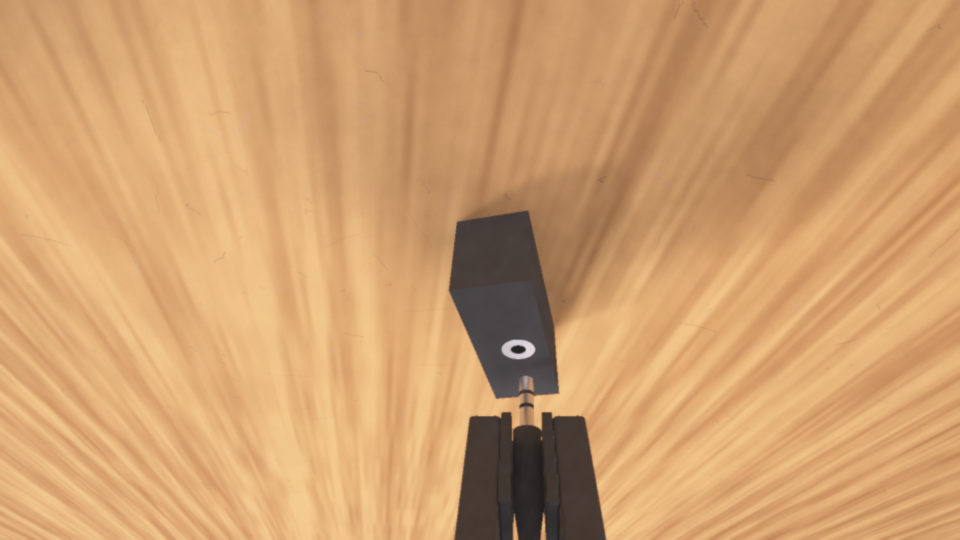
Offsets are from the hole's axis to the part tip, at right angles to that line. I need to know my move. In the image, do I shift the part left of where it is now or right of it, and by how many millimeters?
Left of it, 1.8 mm

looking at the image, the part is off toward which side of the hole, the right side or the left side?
the right side

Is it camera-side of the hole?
No.

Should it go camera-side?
Yes.

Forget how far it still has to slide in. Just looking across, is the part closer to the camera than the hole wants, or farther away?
farther away
